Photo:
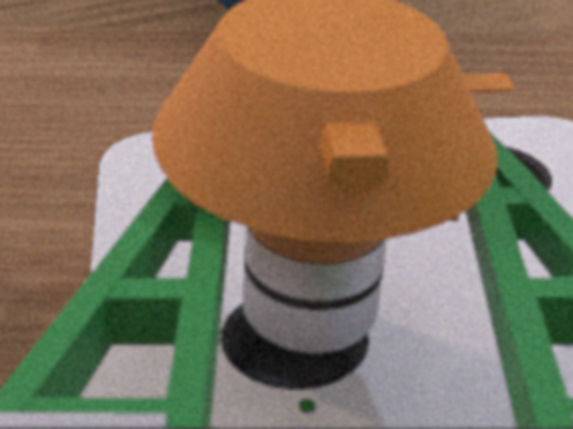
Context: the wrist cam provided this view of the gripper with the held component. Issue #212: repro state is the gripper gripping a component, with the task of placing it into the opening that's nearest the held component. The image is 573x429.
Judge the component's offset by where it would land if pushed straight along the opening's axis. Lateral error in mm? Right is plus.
1.8 mm

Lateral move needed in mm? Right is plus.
-1.8 mm

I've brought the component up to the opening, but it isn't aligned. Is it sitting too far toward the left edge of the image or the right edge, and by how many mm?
The right edge, 1.8 mm

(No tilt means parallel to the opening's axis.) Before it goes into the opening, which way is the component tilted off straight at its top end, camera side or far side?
Camera side

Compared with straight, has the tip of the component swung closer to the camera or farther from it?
farther

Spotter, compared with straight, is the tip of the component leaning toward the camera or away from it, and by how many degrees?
Away from the camera, 2°

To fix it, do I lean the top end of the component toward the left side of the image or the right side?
Left side
